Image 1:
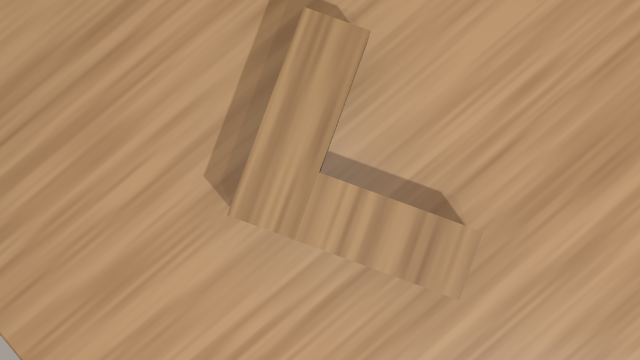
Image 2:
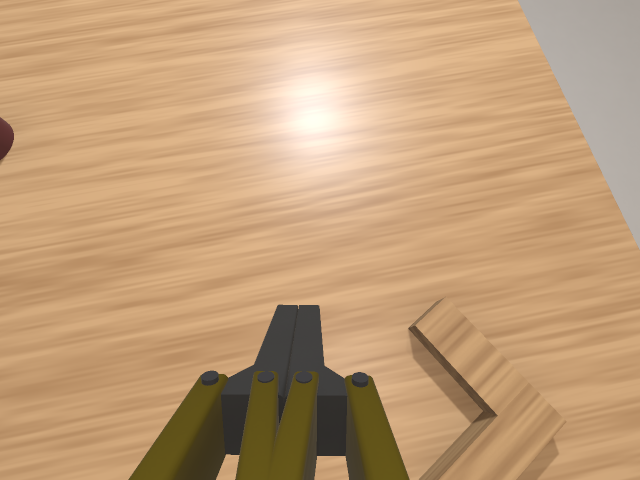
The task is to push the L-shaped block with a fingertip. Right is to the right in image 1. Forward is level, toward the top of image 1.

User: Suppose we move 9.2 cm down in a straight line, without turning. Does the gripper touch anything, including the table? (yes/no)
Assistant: yes
